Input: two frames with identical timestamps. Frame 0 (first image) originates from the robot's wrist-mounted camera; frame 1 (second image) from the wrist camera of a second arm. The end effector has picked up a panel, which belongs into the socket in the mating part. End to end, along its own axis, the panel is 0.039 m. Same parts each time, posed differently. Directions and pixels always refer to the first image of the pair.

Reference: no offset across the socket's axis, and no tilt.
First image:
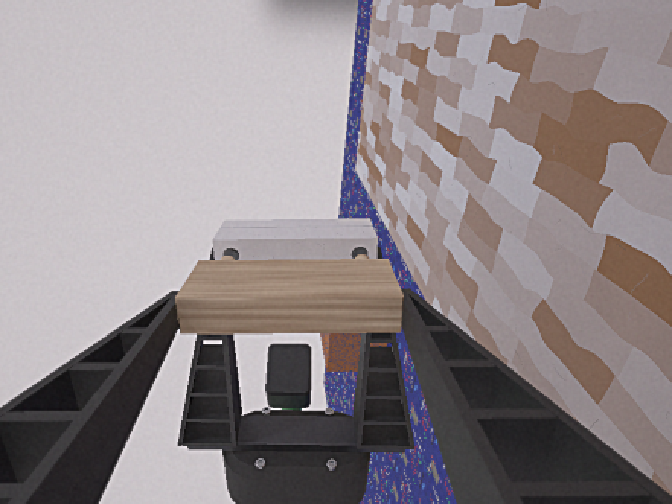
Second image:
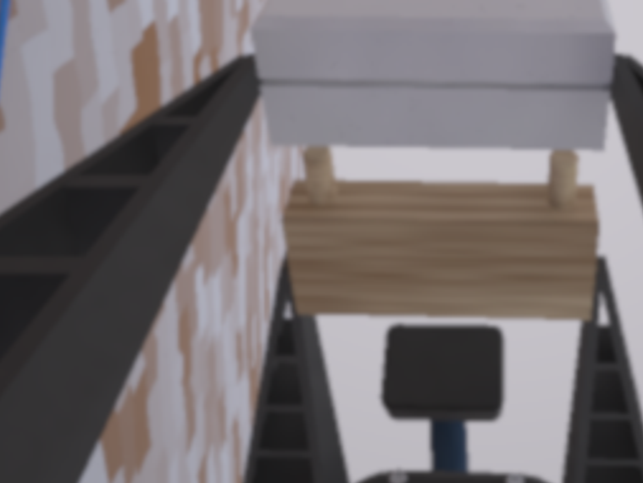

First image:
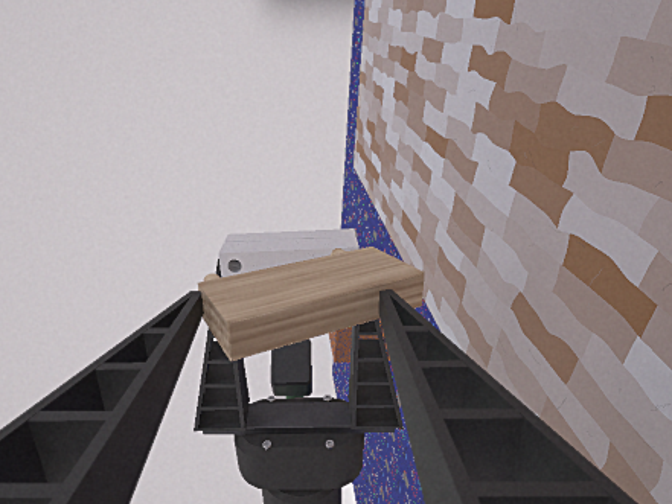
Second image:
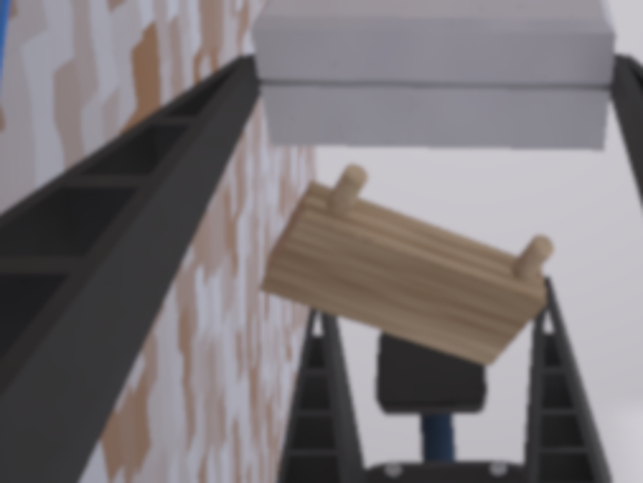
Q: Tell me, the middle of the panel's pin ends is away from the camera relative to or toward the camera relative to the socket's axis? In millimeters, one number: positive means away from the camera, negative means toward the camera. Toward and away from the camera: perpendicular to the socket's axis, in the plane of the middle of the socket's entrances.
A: -12.7
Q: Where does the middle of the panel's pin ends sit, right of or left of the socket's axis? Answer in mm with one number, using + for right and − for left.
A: -4.1
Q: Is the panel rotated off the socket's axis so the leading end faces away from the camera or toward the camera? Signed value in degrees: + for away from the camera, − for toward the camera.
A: 7
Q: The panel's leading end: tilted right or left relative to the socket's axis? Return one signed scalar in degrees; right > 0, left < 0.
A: -27
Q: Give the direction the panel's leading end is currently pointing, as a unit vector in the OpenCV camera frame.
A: [-0.46, -0.33, 0.82]
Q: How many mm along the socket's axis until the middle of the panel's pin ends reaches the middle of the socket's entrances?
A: 33.3 mm

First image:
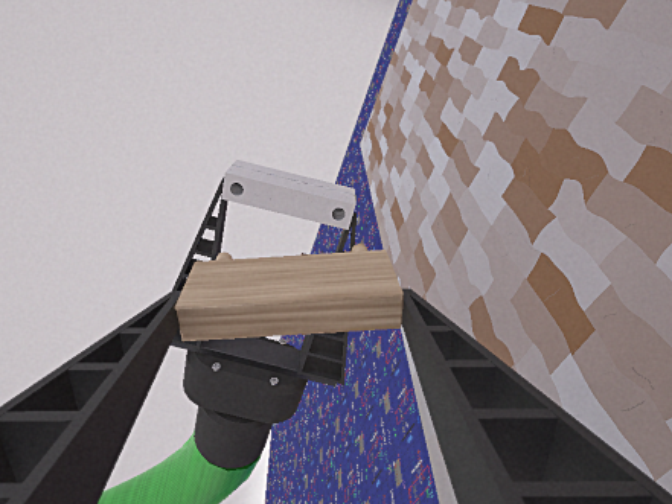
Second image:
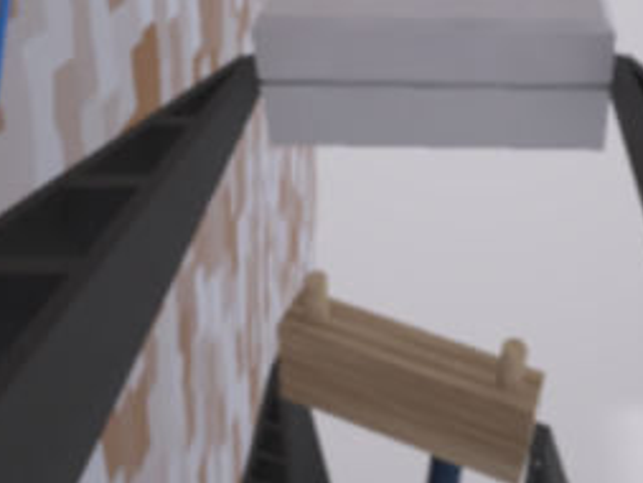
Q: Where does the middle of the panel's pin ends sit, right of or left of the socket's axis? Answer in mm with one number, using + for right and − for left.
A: 7.1
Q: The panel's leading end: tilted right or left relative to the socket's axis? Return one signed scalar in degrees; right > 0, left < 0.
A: -5
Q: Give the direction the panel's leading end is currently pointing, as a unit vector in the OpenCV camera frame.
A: [-0.02, -0.47, 0.88]
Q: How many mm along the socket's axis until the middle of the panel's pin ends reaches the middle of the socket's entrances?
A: 49.8 mm

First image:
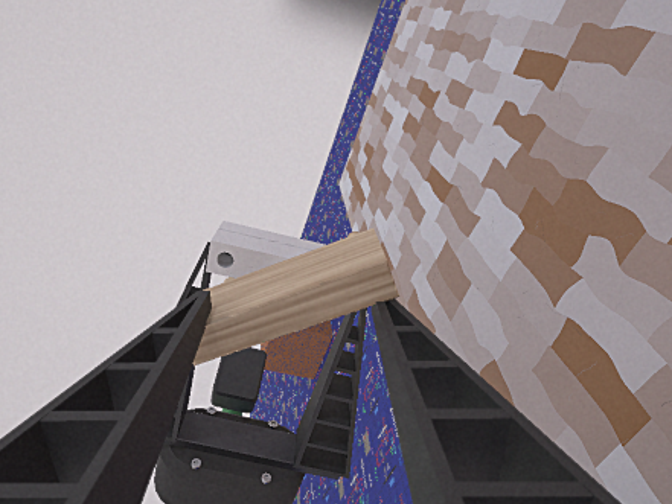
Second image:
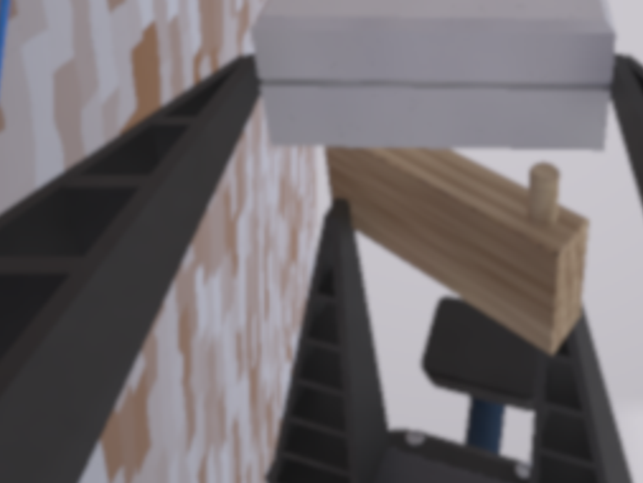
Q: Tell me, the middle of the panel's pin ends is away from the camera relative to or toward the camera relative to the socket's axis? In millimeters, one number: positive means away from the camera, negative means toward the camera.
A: -6.8
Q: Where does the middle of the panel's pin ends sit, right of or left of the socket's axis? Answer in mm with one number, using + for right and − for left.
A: 0.6
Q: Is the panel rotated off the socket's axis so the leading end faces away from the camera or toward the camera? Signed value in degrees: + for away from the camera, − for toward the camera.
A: 0
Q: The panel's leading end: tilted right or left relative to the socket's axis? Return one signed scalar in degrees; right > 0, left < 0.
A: 0
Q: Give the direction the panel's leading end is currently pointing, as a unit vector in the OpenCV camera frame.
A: [0.01, -0.39, 0.92]
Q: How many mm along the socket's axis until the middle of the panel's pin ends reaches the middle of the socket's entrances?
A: 4.3 mm

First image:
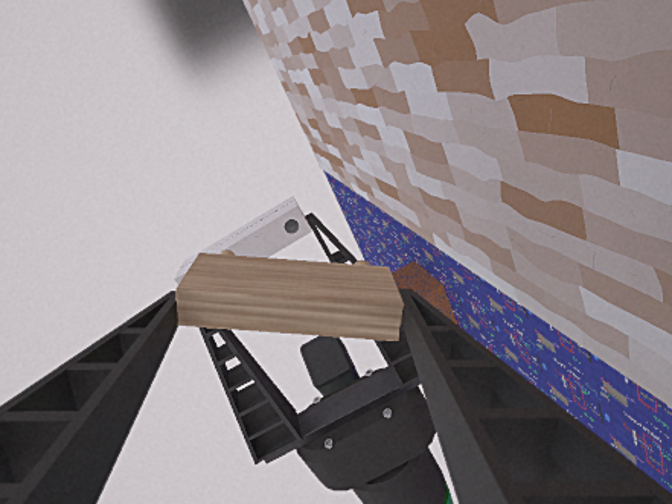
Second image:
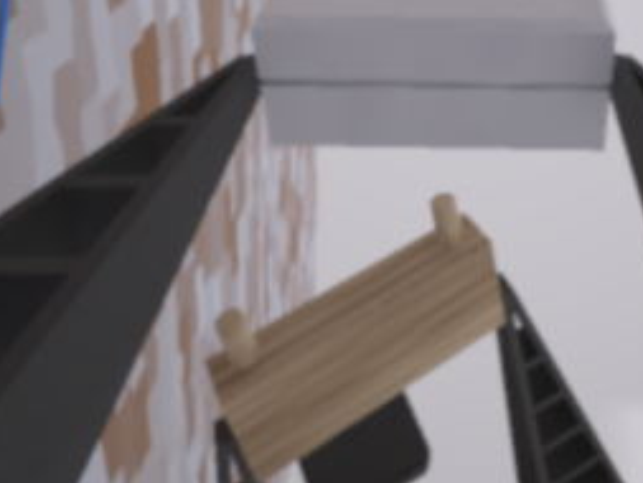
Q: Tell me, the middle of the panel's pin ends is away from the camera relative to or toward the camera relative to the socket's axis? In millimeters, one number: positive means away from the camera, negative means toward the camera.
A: -5.7
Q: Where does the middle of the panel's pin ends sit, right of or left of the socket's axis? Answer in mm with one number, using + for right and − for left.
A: 18.8
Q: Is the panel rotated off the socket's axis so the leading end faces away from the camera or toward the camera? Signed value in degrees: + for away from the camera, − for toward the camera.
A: -4
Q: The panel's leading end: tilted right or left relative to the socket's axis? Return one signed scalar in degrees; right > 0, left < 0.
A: 6
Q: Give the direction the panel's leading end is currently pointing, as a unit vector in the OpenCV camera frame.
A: [0.01, -0.39, 0.92]
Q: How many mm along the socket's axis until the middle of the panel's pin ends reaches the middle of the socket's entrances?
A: 28.8 mm

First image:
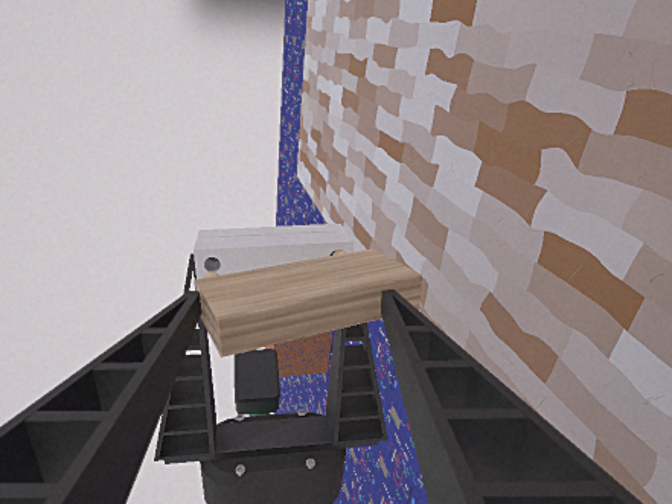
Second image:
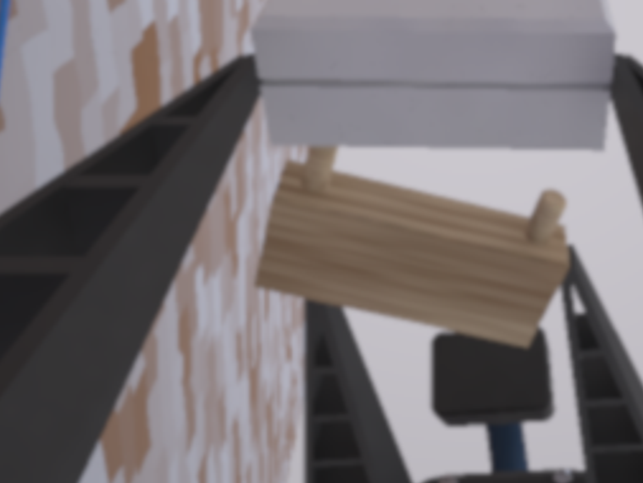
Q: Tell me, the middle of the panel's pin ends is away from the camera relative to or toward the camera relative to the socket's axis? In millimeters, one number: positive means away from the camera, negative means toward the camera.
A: -2.9
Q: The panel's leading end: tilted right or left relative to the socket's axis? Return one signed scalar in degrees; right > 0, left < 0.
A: -16
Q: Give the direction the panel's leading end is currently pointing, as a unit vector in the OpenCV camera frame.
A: [-0.41, -0.33, 0.85]
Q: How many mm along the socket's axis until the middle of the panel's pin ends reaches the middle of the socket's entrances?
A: 13.0 mm
